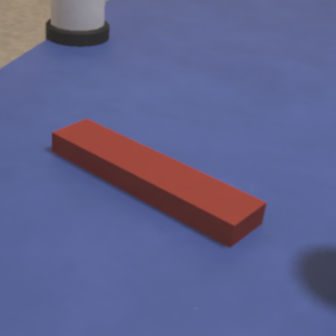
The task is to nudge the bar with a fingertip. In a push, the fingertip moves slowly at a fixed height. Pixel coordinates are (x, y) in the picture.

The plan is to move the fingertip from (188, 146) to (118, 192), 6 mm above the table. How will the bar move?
It slides, and turns counterclockwise by about 30° (seen from above).
